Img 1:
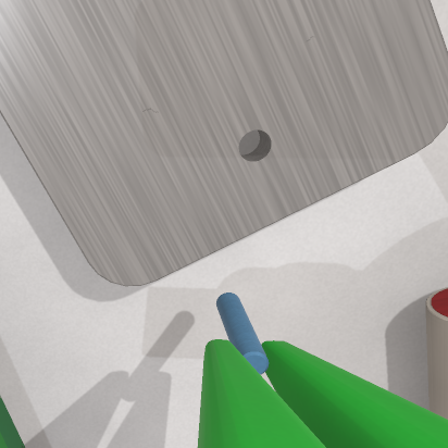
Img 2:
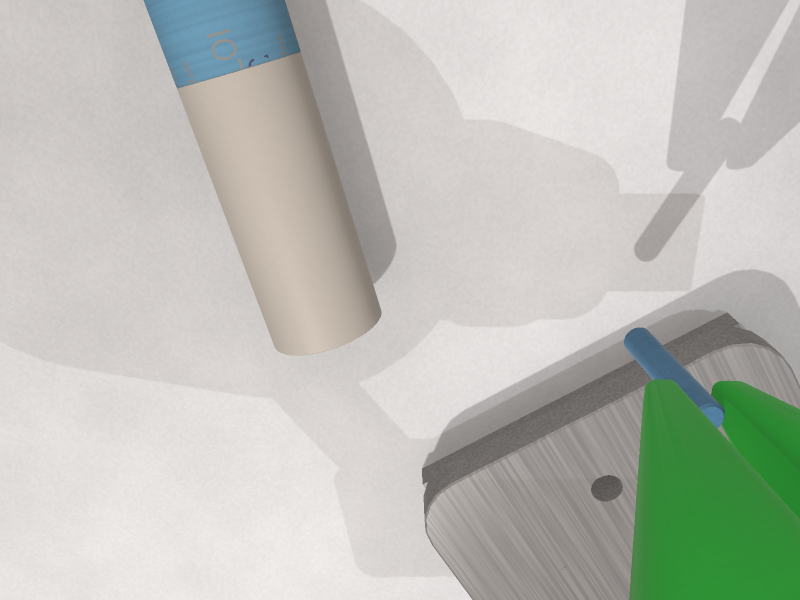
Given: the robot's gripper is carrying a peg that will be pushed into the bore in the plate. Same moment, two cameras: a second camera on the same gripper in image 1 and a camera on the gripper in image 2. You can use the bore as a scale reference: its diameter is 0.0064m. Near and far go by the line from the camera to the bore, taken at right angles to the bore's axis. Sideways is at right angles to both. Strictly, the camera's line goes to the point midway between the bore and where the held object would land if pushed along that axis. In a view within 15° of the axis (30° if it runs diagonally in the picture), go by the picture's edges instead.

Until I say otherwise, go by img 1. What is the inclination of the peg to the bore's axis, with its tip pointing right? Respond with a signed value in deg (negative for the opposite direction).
5
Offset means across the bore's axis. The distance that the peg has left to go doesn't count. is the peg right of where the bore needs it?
no
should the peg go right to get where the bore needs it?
yes
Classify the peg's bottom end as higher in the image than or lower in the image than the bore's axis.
Lower
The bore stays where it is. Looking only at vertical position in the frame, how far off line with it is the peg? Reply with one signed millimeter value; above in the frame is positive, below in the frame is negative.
-34.2 mm
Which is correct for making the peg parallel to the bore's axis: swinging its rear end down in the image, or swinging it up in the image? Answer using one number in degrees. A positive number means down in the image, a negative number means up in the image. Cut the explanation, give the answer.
0
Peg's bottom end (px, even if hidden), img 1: x=227, y=302
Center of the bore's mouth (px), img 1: x=255, y=145
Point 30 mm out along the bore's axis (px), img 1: x=312, y=177
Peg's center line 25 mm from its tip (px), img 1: x=251, y=357
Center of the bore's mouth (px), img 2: x=606, y=488
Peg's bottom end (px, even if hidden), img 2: x=636, y=339
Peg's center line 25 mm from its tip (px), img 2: x=701, y=409
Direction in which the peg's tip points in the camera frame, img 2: [-0.09, -0.36, 0.93]
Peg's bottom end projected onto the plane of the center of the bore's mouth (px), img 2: x=633, y=334
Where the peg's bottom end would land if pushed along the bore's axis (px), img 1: x=225, y=298
